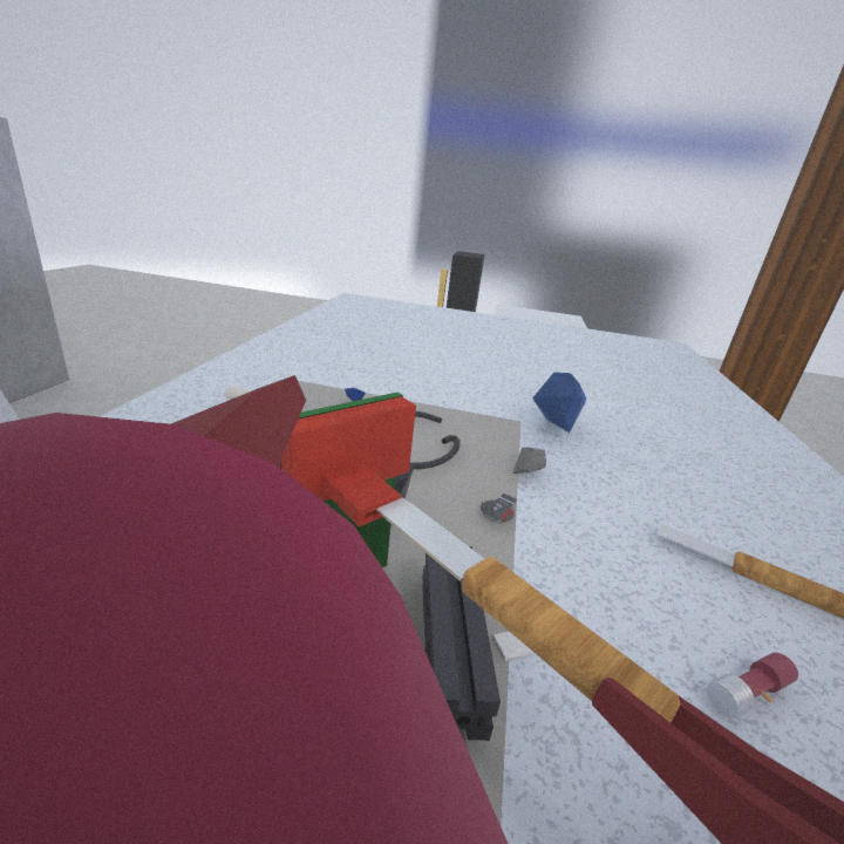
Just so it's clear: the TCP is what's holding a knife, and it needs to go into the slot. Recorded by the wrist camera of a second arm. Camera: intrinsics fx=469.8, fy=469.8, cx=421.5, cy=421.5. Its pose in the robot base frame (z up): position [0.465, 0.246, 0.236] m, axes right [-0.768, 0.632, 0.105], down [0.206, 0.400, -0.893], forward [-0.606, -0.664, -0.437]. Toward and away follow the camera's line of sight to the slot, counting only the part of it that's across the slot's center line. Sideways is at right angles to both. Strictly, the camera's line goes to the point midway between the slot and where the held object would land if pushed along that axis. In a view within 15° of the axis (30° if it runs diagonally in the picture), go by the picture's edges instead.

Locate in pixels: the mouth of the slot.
[380, 510]
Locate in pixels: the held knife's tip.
[389, 503]
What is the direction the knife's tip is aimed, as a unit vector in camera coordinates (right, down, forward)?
[-0.67, -0.39, 0.63]
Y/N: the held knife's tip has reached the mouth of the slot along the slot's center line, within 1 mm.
Yes
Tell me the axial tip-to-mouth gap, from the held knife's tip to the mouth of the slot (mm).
1 mm
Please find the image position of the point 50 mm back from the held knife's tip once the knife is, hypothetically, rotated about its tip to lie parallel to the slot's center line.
[460, 566]
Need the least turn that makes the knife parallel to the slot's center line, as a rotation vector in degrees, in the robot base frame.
[0, 0, -3]
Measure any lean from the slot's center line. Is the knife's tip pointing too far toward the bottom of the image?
Yes
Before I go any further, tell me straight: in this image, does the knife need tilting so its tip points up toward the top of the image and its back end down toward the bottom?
Yes
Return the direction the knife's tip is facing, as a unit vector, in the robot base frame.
[0.05, -1.00, 0.00]
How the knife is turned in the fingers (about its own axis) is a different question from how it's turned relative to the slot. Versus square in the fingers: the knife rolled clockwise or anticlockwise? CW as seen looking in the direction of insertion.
Anticlockwise
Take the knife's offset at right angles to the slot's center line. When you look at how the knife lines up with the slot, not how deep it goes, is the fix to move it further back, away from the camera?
No
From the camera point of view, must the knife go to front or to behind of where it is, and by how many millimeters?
To front, 1 mm
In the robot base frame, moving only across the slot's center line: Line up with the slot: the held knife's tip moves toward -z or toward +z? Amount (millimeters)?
-z, 2 mm
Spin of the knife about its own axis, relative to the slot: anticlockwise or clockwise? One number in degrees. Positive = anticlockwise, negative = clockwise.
0
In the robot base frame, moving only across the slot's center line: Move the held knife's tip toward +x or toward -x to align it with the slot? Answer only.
+x
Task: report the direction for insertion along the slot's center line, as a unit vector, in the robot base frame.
[0.00, -1.00, 0.00]
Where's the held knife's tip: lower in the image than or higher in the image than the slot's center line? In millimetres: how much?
Higher, 5 mm
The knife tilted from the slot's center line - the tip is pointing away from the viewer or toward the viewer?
Toward
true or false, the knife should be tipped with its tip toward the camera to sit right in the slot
false
